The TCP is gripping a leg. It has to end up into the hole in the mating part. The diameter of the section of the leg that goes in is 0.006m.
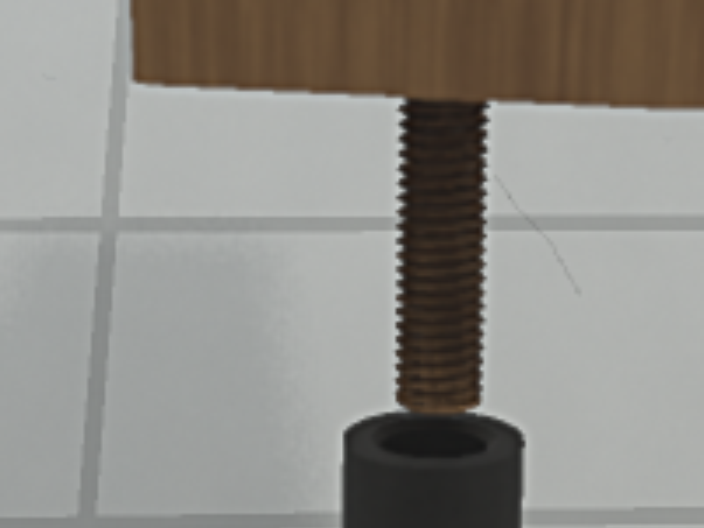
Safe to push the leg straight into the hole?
Yes. It's lined up and straight, so slide it straight in.
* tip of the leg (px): (438,401)
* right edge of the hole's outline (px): (487,438)
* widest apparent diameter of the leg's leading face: 86 px
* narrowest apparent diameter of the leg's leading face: 27 px
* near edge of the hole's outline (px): (433,455)
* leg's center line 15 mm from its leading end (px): (442,182)
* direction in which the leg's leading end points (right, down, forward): [-0.05, 0.95, 0.29]
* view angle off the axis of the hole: 70.9°
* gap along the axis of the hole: 2 mm
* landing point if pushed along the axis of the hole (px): (437,436)
